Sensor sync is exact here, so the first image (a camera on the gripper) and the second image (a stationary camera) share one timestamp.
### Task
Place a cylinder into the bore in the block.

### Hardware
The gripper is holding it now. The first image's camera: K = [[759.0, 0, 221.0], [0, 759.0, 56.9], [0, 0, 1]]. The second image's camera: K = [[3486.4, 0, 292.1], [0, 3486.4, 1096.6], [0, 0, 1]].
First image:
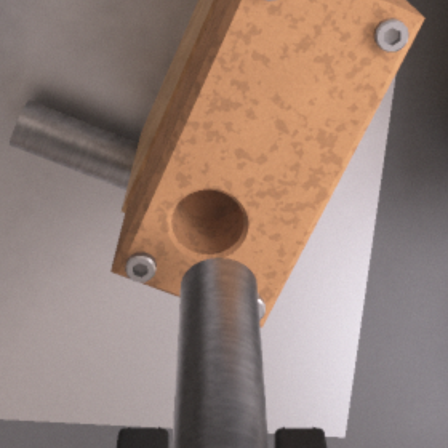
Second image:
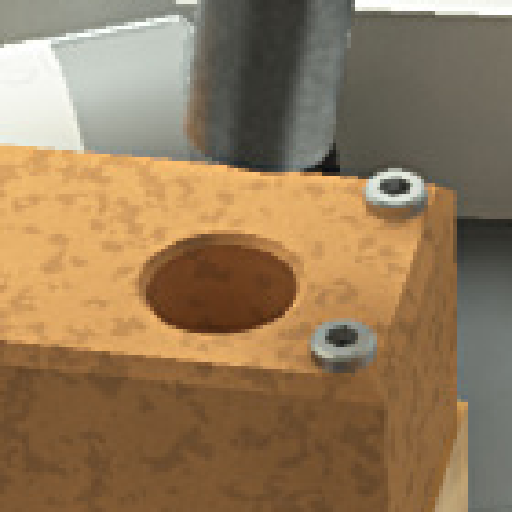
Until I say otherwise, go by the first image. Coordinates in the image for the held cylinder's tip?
(219, 286)
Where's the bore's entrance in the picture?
(207, 224)
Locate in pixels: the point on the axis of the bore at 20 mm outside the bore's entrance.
(206, 277)
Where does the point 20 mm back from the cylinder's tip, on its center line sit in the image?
(219, 369)
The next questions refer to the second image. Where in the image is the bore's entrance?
(221, 282)
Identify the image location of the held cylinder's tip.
(256, 131)
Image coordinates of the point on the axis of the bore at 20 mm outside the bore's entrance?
(210, 116)
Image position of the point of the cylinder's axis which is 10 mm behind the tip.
(270, 43)
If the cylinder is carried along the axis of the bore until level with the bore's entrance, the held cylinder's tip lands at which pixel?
(264, 261)
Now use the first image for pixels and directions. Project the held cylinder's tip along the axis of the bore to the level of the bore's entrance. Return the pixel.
(219, 244)
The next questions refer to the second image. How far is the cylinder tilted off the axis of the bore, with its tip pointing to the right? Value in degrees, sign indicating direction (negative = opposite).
-11
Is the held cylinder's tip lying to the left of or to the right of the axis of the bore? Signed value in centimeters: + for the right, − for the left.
0.46
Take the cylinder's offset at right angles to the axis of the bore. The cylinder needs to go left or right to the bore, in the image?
Left
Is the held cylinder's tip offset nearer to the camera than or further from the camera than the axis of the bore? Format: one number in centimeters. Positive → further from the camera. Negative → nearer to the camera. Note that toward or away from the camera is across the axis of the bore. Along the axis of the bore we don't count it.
0.32
